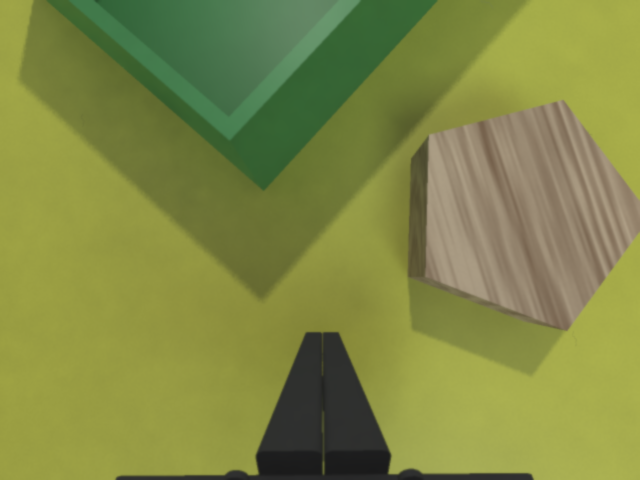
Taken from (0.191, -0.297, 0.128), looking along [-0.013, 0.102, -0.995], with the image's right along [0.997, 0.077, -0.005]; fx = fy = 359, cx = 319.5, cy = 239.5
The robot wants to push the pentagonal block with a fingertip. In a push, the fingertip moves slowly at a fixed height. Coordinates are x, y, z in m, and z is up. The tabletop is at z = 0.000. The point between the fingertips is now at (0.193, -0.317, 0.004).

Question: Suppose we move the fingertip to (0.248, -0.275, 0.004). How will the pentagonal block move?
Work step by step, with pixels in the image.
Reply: The push goes from (322, 335) to (489, 225).
In the image, it goes mostly right.
The center of mass is at (507, 215). Projected to the push's height, it's at (497, 219).
The push's line passes through the center of mass.
Pushing right, through the center of mass, slides it with almost no turn.
Answer: It slides along with almost no turn.

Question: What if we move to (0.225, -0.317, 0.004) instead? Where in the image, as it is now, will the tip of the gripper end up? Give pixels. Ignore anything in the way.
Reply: (415, 343)

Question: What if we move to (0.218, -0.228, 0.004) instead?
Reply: (409, 90)

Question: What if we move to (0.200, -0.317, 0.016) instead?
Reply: (344, 344)
